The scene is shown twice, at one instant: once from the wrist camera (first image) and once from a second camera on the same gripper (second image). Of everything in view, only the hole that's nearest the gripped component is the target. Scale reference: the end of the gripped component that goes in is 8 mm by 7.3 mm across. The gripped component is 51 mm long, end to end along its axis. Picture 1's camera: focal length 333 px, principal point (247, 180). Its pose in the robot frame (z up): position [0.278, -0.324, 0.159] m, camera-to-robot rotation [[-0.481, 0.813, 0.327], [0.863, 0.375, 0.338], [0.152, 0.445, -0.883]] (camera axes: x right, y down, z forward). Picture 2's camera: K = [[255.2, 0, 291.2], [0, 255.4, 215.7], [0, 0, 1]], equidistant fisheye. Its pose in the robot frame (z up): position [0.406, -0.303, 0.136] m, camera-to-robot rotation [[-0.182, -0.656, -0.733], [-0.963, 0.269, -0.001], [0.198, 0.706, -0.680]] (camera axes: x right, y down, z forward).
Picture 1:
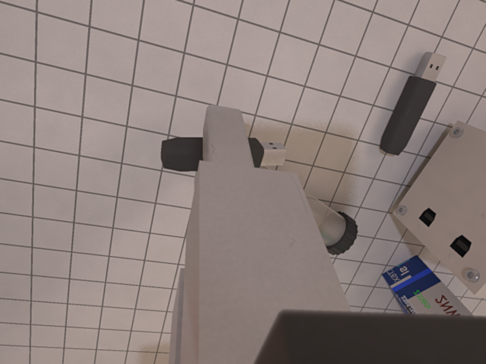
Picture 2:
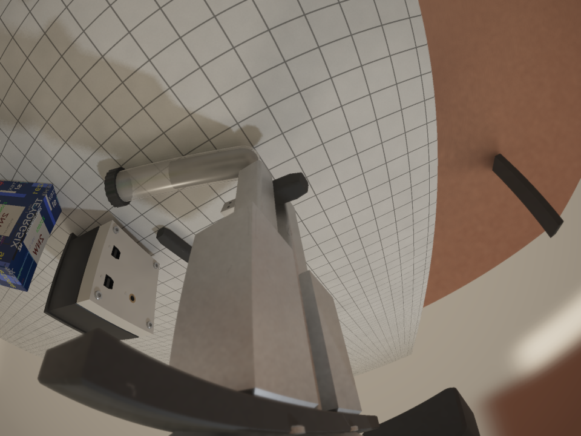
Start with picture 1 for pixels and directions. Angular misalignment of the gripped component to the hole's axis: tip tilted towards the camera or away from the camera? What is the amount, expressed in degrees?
Away, 11°

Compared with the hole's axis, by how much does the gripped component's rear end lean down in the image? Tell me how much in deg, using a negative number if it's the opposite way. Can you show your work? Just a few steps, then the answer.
Tip at (281, 153)
50 mm back along its center line: (166, 154)
If it were straight, that would be at (170, 110)
The difference has a component of 41.7 px down in the image
At about 2.63 px/mm, that's 41.7 / 2.63 = 15.9 mm
Its rear end leans asin(15.9 / 50) = 19° that way, so its tip points up in the image
Final answer: 19

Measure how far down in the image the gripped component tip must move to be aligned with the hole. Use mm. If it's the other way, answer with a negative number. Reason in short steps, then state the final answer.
Tip at (281, 153), hole at (427, 216)
Gap along the axis ≈ 87.3 mm
Pushed straight in, it lands at (428, 209)
Its miss has a component of 7.3 px up in the image
Scale that way ≈ 1.95 px/mm
Offset = 7.3 / 1.95 = 3.7 mm
Final answer: 3.7
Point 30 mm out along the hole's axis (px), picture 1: (382, 199)
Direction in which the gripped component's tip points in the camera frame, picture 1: [0.90, -0.05, 0.43]
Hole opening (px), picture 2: (116, 253)
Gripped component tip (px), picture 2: (225, 212)
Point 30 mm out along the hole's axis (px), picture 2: (146, 240)
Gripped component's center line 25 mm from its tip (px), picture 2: (260, 198)
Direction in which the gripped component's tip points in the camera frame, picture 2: [-0.86, 0.28, 0.42]
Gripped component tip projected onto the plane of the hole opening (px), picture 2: (119, 252)

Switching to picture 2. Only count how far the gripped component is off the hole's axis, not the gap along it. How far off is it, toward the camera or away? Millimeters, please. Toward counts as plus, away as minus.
-3.9 mm

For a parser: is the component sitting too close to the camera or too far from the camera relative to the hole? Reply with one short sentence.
It is too far from the camera.
